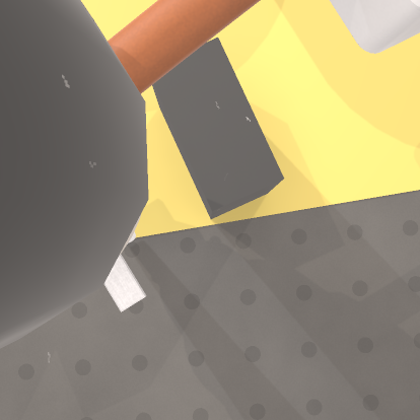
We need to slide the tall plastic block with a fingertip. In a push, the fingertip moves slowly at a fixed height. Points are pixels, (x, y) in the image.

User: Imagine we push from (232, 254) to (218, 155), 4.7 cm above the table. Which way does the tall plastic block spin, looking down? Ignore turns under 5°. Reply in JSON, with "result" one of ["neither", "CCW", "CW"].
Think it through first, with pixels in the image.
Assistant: In the image, it goes mostly up.
The center of mass is at (214, 138). Projected to the push's height, it's at (214, 133).
The push's line passes through the center of mass.
Pushing up, through the center of mass, slides it with almost no turn.
Answer: {"result": "neither"}
